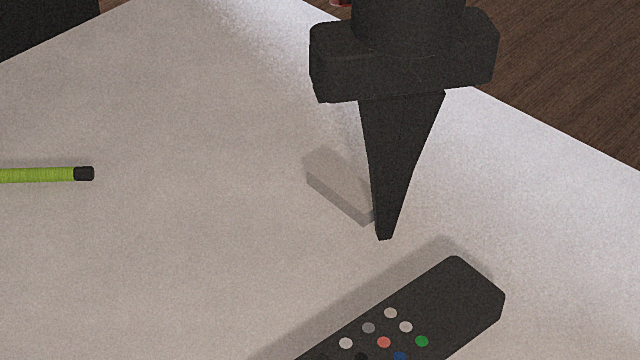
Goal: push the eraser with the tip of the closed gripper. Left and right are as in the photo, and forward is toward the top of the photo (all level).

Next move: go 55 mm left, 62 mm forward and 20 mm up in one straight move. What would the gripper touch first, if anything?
The eraser
